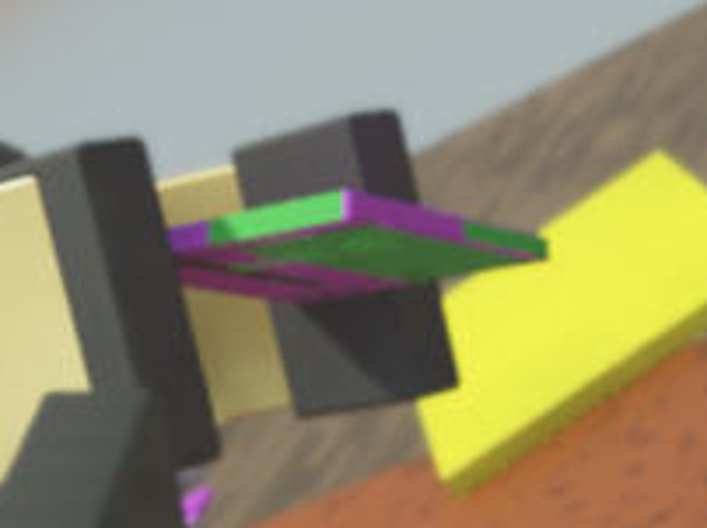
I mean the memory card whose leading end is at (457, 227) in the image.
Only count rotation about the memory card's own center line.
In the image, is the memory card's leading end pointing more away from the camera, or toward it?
toward
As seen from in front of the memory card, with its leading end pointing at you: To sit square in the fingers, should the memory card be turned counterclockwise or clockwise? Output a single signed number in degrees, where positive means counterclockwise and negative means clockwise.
+16
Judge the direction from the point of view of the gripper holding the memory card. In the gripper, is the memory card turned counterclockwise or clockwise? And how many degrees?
16° counterclockwise
